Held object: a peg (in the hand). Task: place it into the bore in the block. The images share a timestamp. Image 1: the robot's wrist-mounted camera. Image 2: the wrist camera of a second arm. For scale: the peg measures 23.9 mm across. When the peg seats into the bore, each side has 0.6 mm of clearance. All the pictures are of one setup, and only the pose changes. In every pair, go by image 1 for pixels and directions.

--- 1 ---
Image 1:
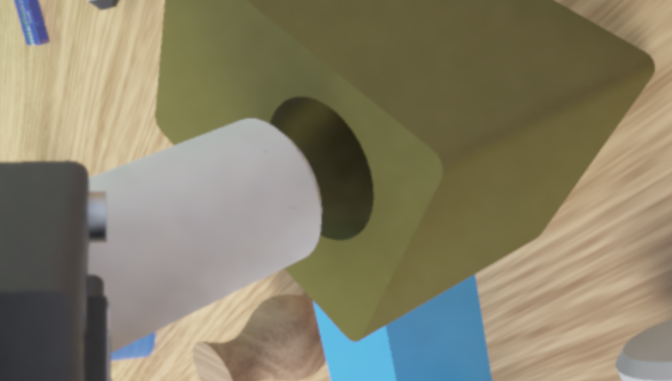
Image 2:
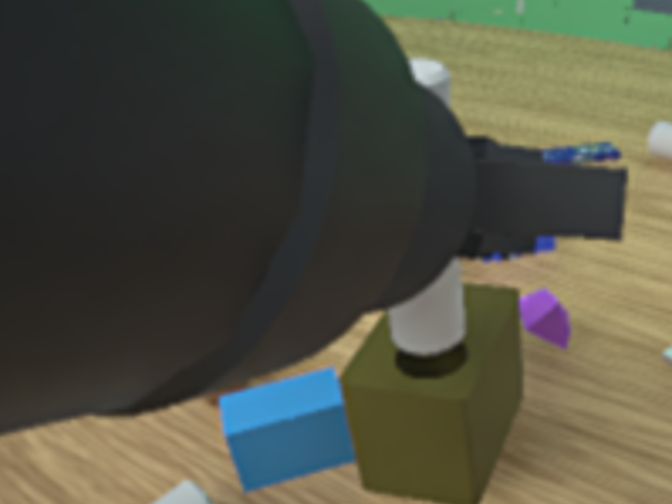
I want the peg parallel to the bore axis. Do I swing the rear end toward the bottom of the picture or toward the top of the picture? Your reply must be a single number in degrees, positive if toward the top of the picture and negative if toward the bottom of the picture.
0.0

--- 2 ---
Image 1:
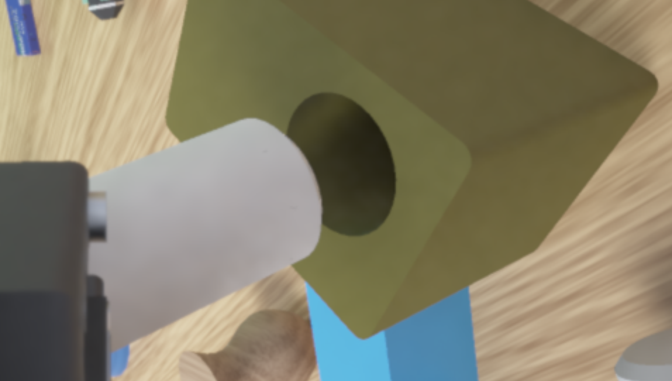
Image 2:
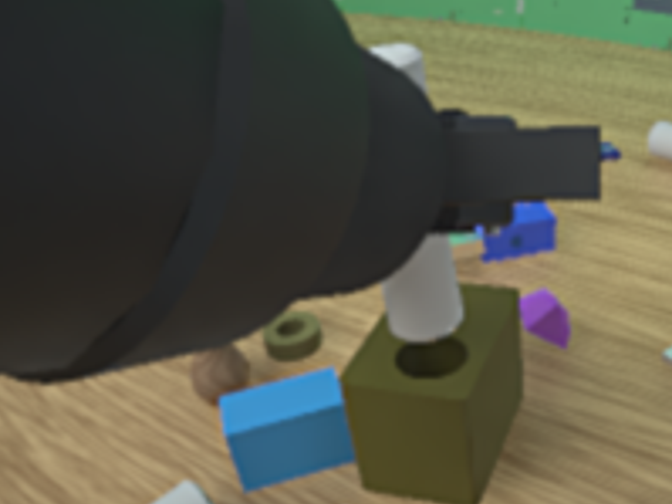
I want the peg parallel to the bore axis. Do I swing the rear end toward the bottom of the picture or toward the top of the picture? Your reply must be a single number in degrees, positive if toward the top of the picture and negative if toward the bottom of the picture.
3.3

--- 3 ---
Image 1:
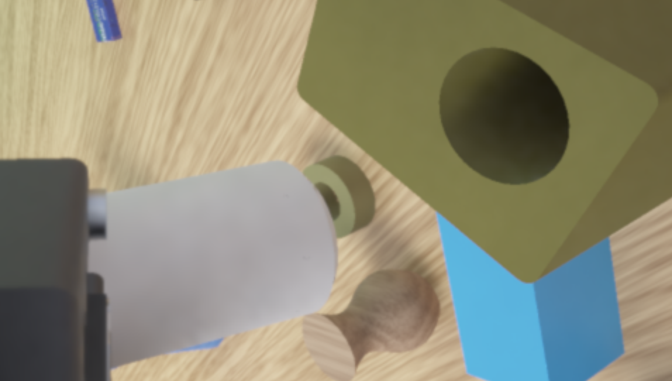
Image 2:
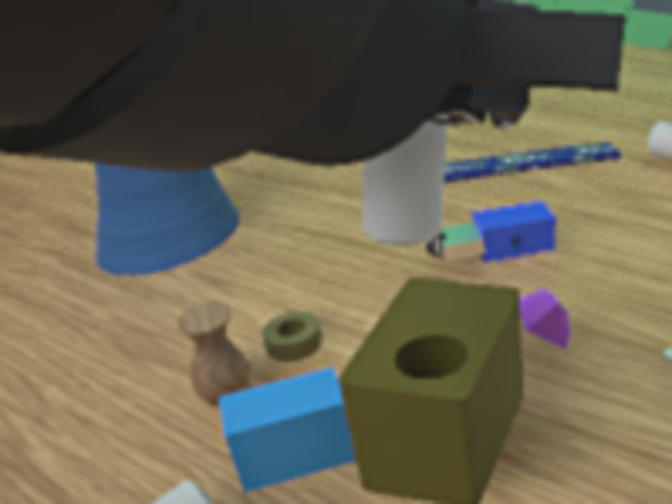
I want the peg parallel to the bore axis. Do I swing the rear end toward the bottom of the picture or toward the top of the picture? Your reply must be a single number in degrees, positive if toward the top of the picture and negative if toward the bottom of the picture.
-10.6
